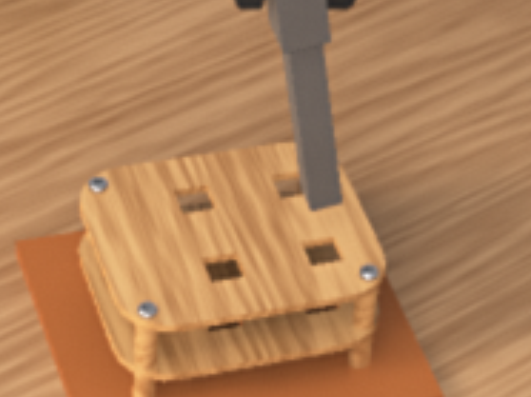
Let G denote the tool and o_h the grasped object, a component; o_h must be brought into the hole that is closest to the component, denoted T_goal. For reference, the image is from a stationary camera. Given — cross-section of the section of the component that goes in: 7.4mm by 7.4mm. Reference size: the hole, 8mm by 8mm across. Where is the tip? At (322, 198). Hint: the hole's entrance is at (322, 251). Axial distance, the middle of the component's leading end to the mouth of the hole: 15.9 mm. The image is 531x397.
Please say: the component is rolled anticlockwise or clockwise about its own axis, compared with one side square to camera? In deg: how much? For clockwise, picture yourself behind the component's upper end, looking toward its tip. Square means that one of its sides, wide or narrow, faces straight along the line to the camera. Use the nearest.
Hard to tell from this view: probably between 15.0 deg clockwise and 15.0 deg anticlockwise. I'd look again from closer, or from another side.
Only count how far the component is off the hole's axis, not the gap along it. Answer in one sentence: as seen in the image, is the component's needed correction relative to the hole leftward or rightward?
Its needed correction is rightward.
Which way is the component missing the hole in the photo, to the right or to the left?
It's missing it to the left.
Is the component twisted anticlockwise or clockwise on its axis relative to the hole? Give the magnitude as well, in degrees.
Can't tell exactly from this view: somewhere between 12.0 deg clockwise and 19.0 deg anticlockwise. A closer look or another angle would help.
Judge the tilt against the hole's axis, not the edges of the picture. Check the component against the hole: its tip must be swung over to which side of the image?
Left
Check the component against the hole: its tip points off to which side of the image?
Right
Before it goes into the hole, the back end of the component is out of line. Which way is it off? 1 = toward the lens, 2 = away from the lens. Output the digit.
1
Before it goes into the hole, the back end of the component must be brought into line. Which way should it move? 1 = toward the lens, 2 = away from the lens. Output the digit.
2
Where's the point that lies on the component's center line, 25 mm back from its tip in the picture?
(311, 116)
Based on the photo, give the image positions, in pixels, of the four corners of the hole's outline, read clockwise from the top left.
(300, 242), (334, 236), (345, 260), (311, 265)
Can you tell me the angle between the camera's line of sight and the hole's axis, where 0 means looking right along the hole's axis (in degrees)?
46.8
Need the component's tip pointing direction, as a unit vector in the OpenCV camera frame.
[0.00, 0.66, 0.75]
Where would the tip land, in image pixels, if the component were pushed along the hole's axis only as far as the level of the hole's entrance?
(317, 250)
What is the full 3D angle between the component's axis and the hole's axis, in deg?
9.7
